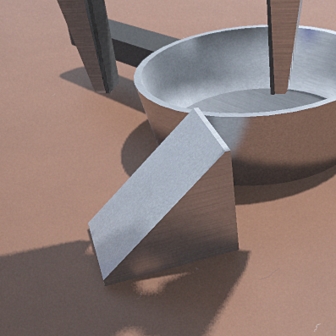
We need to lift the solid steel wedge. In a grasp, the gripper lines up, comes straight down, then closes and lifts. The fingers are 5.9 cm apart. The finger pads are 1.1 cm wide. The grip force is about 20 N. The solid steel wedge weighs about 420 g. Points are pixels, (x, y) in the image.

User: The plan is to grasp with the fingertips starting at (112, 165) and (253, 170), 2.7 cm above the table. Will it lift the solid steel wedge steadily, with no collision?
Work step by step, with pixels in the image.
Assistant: Way in: clear.
The fingers overlap it by 1.8 cm from their tips.
They meet a corner or a slope.
That's too steep for friction to hold.
Answer: No
